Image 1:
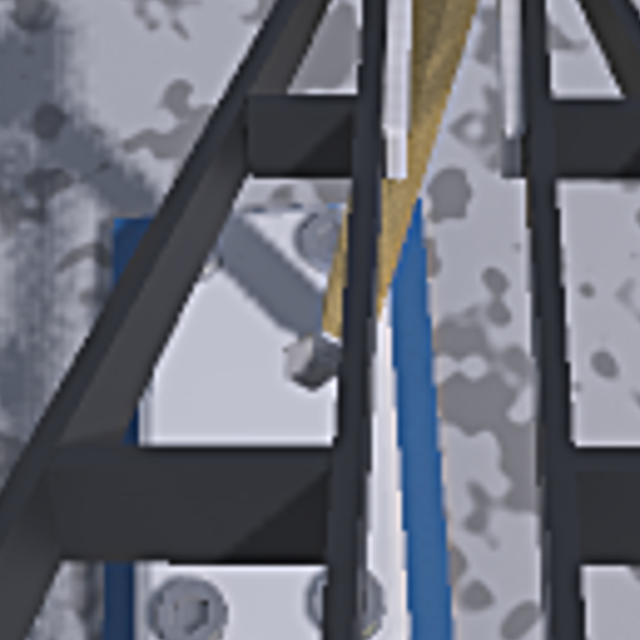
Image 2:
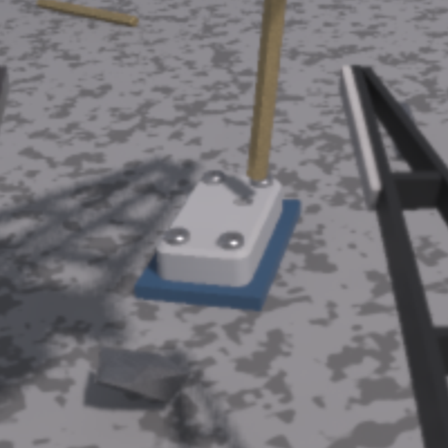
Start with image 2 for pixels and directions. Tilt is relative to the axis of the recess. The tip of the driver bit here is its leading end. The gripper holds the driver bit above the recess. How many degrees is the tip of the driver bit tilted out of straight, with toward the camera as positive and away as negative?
-4.2°
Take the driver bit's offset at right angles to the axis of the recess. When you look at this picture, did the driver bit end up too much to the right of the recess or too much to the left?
right
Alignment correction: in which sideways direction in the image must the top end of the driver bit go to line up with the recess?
Left
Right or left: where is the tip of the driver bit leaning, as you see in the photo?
left
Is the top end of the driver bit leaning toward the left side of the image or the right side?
Right side
